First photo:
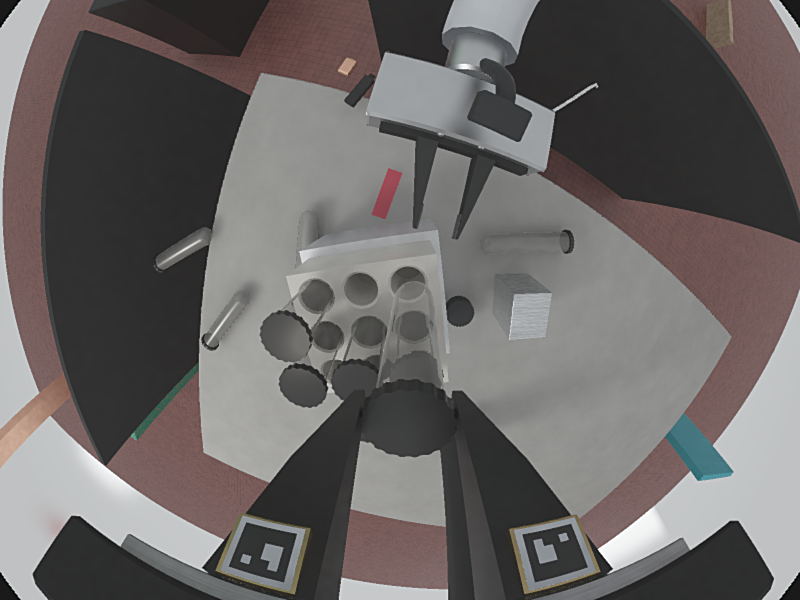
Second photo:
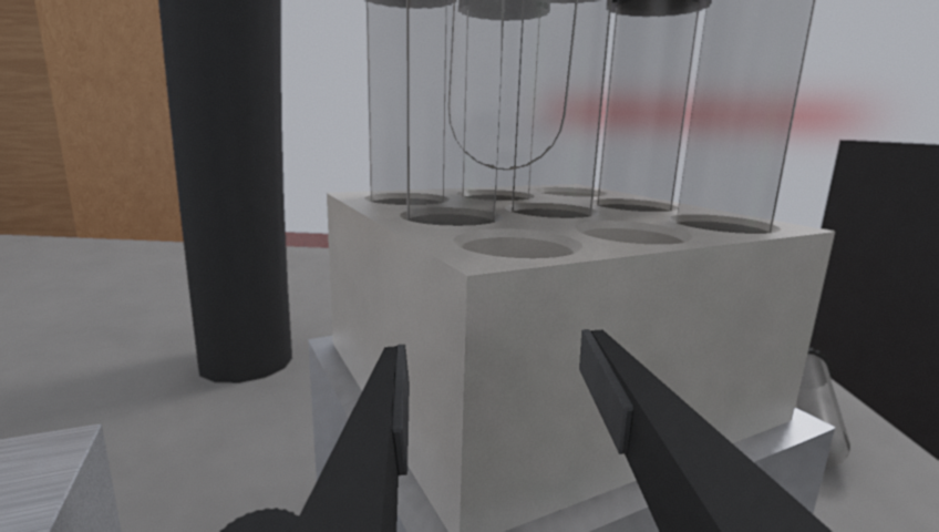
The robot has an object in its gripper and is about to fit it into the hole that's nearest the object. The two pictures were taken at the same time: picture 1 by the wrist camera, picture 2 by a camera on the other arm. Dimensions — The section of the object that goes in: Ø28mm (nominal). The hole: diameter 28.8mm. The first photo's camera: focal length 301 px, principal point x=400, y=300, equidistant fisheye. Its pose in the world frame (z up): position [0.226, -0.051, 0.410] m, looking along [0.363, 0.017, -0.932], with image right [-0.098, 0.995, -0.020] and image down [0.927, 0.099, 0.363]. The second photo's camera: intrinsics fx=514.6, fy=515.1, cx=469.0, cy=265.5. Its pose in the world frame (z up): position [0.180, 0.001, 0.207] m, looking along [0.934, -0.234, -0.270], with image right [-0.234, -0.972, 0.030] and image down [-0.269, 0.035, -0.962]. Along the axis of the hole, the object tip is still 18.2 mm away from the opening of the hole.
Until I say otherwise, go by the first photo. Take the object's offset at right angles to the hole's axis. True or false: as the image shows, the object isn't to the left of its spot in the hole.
True
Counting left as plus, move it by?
4 mm
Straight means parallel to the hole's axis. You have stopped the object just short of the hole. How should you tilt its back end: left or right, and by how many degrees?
Right, 2°
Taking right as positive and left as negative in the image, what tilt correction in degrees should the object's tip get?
-2°
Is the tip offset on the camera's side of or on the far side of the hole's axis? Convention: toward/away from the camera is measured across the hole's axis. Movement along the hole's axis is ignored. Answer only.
far side
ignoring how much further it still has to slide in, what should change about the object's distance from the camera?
make it closer
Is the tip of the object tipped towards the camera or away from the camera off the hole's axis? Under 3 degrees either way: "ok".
ok
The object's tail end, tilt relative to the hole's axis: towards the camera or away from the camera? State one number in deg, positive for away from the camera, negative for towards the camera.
0
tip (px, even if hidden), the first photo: x=414, y=294
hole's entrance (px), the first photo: x=407, y=284
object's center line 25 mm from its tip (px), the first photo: x=413, y=306
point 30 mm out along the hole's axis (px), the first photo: x=408, y=297
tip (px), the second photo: x=501, y=168
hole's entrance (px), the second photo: x=517, y=241
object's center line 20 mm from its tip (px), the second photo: x=508, y=82
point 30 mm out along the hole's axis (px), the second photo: x=524, y=119
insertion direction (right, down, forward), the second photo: [-0.03, 0.96, 0.27]
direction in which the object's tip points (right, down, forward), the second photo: [-0.06, 0.96, 0.26]
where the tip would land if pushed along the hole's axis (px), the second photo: x=498, y=241
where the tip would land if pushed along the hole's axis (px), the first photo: x=413, y=286
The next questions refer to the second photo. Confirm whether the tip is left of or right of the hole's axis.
left
